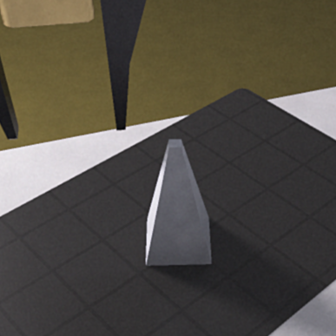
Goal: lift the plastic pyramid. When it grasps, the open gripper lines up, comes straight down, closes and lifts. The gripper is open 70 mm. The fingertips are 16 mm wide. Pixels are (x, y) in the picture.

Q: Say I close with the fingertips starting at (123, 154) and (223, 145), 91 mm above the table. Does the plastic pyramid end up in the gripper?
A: Yes.
